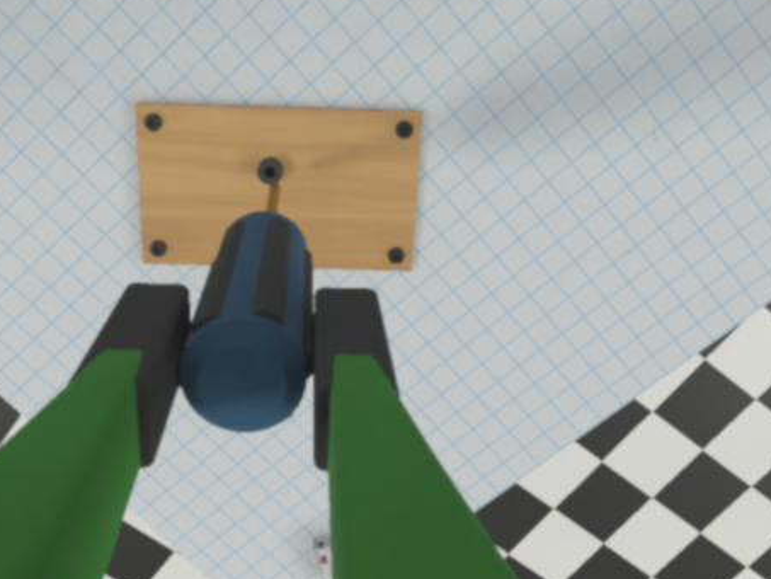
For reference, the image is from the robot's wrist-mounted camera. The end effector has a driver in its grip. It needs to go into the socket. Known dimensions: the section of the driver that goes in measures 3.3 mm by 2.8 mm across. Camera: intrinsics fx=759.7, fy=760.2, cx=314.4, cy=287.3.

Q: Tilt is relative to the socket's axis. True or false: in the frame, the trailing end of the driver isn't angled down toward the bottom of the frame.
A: False
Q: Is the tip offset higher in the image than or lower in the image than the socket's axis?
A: lower
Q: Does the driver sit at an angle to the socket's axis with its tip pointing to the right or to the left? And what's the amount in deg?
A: left, 1°
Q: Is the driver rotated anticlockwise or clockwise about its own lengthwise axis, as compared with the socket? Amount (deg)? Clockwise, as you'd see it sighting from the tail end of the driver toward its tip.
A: Unclear from this view: somewhere between 33° clockwise and 4° anticlockwise. A closer look or another angle would help.
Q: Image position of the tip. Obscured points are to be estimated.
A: (275, 186)
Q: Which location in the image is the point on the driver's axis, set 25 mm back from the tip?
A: (271, 210)
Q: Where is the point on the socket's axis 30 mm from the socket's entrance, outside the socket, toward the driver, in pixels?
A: (262, 192)
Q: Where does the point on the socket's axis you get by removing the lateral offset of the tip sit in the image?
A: (267, 179)
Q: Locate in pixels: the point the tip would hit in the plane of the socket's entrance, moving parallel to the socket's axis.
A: (277, 179)
